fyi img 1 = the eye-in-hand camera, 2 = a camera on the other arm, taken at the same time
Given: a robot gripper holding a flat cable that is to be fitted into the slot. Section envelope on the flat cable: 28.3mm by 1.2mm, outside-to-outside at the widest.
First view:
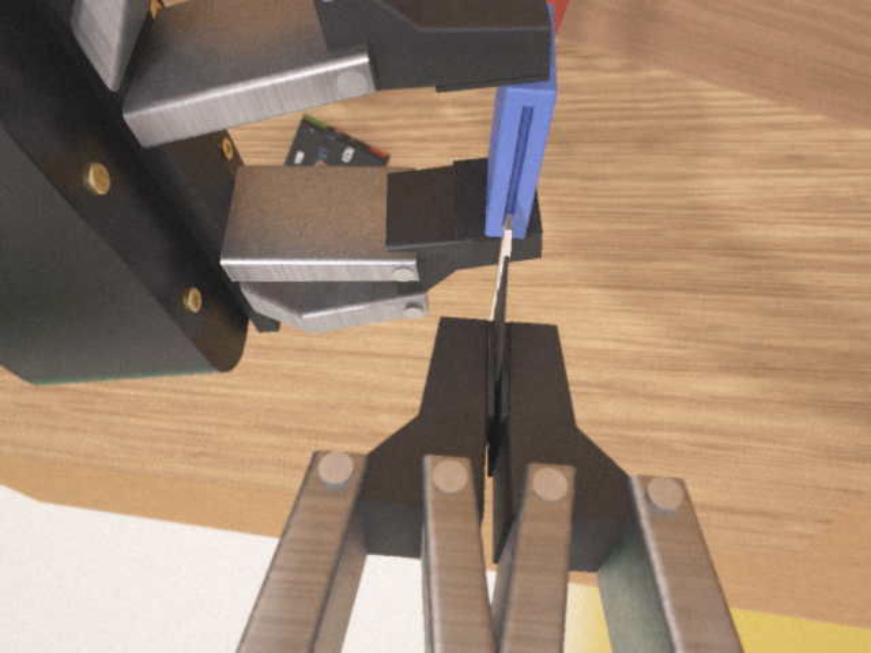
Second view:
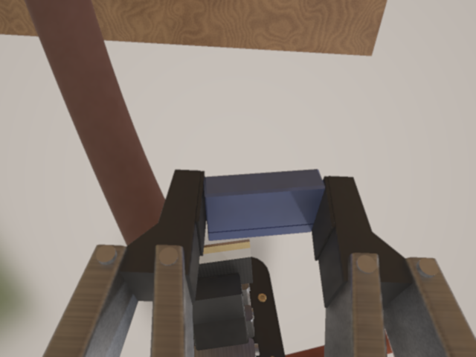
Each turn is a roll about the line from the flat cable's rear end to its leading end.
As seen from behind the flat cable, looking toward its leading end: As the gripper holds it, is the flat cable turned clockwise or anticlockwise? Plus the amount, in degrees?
0°
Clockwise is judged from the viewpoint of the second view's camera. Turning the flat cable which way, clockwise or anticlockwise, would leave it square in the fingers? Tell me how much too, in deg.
0°
